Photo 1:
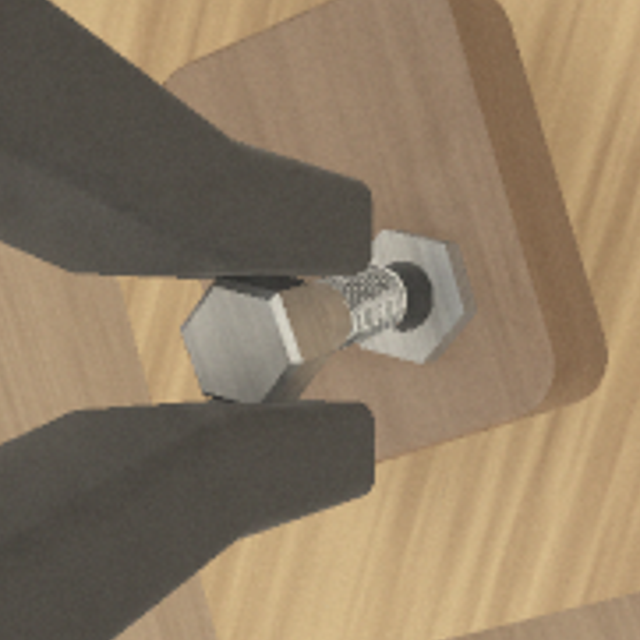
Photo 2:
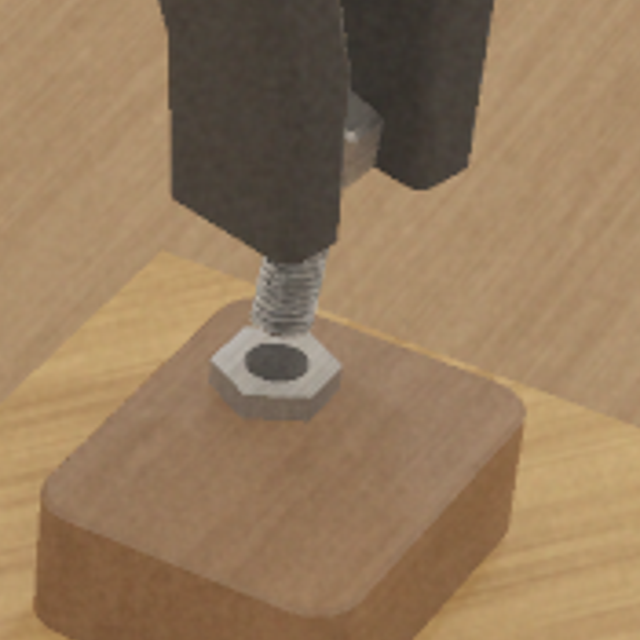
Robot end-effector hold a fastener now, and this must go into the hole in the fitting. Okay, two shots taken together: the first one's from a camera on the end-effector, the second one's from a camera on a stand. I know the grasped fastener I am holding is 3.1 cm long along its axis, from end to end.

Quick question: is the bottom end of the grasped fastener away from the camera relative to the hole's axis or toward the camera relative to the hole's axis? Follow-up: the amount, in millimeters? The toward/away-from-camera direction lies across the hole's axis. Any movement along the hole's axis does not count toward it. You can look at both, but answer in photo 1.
0 mm
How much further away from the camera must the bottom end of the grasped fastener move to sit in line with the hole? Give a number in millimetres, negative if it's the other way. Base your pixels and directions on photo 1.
0
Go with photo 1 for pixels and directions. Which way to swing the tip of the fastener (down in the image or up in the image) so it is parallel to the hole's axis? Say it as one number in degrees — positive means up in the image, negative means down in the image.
-7
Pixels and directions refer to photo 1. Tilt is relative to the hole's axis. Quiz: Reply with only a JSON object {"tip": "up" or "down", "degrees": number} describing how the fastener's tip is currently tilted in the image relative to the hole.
{"tip": "up", "degrees": 7}
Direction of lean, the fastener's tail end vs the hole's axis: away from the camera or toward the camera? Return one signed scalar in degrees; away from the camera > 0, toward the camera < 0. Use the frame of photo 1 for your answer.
0
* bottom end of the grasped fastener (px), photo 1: (377, 297)
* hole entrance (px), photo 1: (402, 296)
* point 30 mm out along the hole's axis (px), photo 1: (268, 304)
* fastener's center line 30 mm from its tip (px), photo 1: (239, 345)
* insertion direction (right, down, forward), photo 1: [0.44, -0.05, 0.90]
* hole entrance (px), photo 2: (276, 362)
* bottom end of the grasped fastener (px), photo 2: (280, 322)
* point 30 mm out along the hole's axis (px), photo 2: (297, 162)
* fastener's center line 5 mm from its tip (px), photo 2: (288, 288)
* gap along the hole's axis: 6 mm
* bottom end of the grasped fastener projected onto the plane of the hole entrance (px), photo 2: (276, 362)
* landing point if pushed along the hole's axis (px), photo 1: (402, 296)
